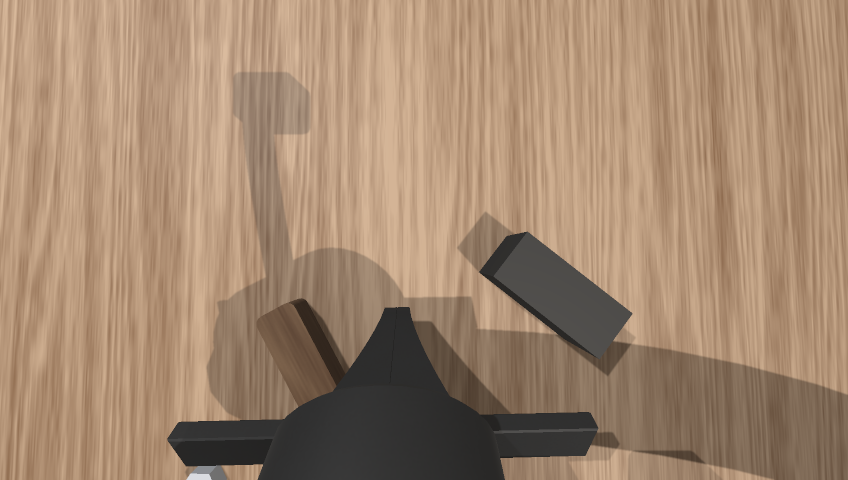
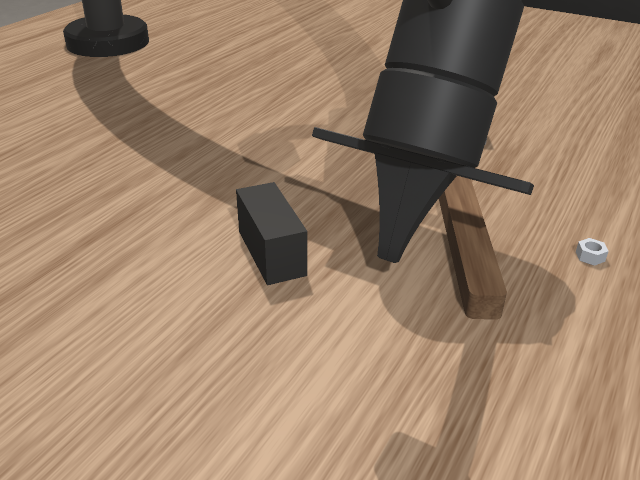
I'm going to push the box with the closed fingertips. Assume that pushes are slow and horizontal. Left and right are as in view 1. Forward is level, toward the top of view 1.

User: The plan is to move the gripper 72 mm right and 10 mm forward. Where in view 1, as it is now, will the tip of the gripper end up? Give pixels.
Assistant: (541, 289)

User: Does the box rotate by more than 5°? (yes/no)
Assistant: yes
